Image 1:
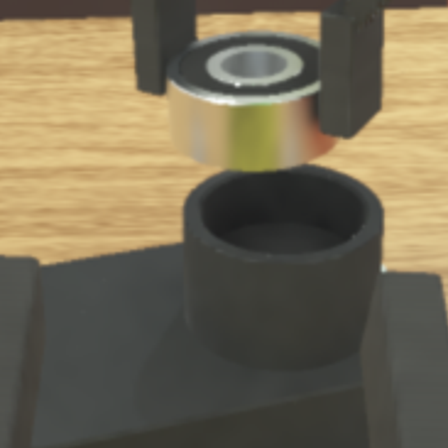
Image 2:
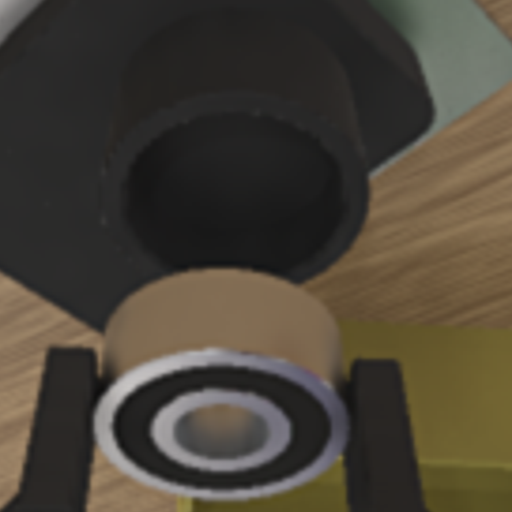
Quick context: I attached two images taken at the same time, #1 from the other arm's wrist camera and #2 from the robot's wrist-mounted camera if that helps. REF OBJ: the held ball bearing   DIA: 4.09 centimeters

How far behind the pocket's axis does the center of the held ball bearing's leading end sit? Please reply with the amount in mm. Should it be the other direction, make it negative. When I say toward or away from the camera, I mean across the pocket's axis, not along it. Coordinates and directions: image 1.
-9
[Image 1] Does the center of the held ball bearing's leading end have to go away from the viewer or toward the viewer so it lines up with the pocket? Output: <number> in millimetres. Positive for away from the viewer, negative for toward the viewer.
9
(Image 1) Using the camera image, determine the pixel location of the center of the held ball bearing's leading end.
x=255, y=128
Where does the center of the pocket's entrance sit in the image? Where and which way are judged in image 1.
x=283, y=208
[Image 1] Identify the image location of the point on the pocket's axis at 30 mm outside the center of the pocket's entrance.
x=284, y=99
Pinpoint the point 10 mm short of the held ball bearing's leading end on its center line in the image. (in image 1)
x=254, y=90
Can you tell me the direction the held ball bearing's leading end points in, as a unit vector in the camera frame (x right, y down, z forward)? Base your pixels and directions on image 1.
[0.04, 0.91, 0.41]
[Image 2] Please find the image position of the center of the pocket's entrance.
x=235, y=206
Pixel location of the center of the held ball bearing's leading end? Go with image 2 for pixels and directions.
x=222, y=351
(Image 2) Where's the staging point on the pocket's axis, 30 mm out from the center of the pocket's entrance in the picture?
x=237, y=325
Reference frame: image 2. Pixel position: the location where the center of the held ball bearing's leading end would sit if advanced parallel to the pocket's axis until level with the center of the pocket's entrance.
x=222, y=248
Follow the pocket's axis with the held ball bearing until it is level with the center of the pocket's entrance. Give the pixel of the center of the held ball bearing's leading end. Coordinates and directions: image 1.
x=255, y=225
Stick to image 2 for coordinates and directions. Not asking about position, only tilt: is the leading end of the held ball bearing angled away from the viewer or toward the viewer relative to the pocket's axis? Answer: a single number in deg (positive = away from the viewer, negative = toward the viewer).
-1.5
